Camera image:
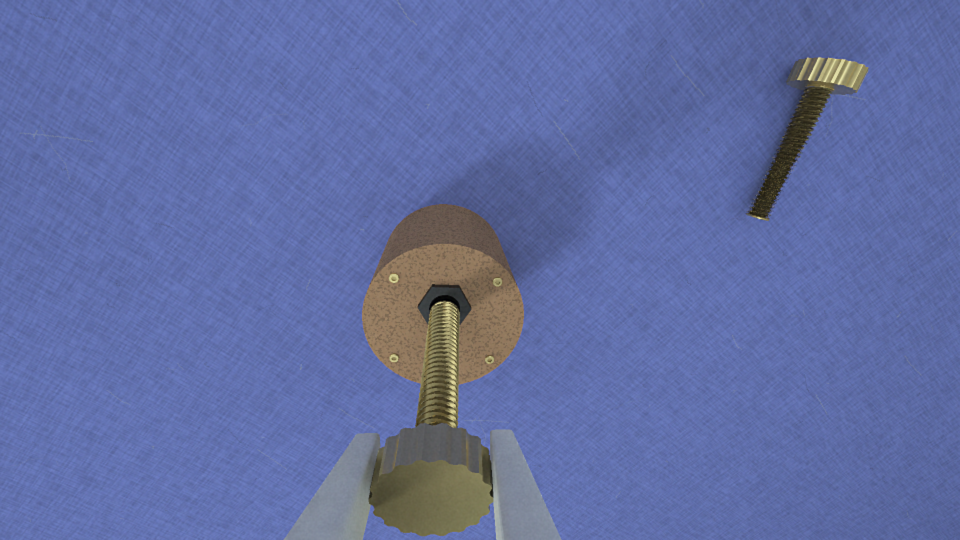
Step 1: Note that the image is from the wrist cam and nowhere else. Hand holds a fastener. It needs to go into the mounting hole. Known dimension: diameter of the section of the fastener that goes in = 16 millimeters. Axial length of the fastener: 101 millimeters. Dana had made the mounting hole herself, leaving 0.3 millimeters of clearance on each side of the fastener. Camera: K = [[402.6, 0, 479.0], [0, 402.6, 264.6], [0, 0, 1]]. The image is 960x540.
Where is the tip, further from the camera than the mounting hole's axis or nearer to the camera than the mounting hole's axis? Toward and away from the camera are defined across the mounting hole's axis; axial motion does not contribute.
Further
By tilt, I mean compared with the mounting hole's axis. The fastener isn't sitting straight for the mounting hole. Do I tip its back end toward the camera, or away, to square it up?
Toward
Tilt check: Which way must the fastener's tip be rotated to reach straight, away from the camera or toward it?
The tip must be rotated 6° away from the camera.
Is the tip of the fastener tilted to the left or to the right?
The tip is tilted to the right.
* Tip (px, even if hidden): [444, 312]
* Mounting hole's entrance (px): [444, 308]
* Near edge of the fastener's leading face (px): [444, 301]
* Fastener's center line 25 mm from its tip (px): [442, 342]
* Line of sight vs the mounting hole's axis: 28°
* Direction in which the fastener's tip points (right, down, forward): [-0.04, -0.46, 0.88]
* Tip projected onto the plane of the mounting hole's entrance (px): [444, 310]
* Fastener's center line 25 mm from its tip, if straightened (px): [444, 338]
